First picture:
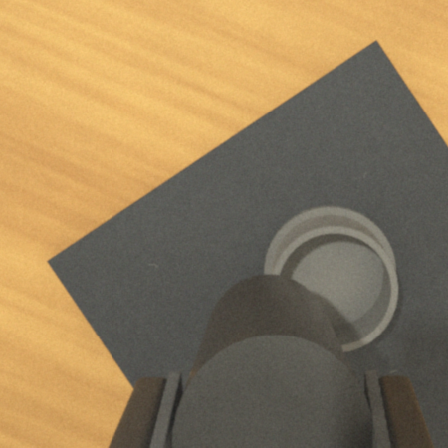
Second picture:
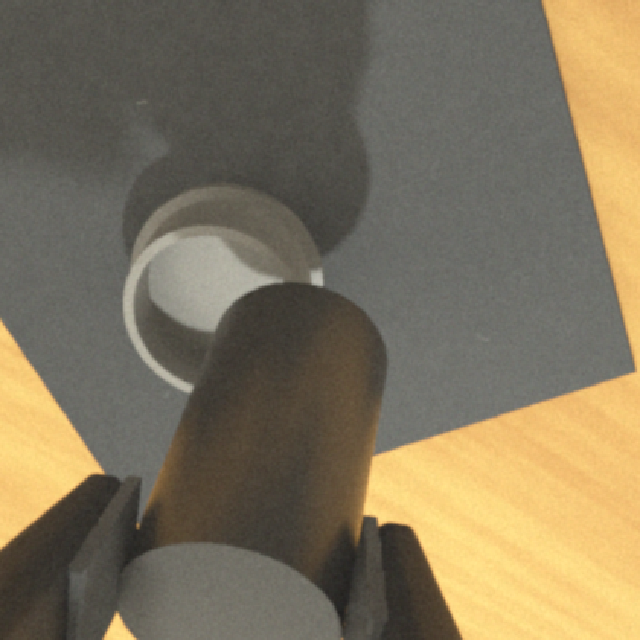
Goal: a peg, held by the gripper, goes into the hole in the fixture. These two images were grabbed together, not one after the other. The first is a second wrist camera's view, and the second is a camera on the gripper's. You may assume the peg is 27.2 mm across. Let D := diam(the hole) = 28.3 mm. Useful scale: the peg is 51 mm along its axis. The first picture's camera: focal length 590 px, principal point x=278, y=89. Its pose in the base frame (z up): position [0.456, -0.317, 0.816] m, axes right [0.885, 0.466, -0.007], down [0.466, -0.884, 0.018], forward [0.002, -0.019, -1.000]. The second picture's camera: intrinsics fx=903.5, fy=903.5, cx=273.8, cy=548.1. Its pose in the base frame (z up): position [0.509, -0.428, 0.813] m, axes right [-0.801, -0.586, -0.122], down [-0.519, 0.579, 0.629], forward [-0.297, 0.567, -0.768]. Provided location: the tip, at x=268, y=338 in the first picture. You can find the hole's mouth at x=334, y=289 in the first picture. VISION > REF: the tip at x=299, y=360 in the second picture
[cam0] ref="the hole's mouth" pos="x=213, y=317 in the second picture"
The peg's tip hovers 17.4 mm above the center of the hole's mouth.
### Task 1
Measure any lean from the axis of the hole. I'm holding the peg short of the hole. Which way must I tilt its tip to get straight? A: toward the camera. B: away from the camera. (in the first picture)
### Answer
A
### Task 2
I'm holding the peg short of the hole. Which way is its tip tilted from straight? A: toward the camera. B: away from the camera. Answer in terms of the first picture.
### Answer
B
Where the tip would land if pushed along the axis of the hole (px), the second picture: x=309, y=311
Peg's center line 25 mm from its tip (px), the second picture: x=268, y=470
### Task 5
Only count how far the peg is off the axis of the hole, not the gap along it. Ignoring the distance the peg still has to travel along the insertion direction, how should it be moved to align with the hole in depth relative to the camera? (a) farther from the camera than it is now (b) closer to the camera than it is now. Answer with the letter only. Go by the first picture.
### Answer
b
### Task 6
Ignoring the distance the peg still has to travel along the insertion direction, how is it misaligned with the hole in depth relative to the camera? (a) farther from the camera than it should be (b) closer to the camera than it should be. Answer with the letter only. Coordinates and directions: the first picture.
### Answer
a
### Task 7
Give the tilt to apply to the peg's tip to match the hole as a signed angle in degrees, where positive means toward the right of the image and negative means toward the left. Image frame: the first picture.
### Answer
+3°
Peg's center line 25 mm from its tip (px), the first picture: x=270, y=376
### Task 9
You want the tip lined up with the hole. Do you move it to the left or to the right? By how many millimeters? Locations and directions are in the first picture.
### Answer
Right, 16.3 mm
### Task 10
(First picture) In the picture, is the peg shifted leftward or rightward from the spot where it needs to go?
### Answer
It's shifted leftward.
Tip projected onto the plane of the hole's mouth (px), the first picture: x=269, y=307
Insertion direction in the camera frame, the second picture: [0.12, -0.63, 0.77]
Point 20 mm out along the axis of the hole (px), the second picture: x=191, y=373
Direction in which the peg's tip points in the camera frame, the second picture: [0.18, -0.74, 0.65]
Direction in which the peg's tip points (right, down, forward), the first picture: [-0.03, 0.15, 0.99]
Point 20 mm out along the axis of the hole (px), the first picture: x=342, y=323
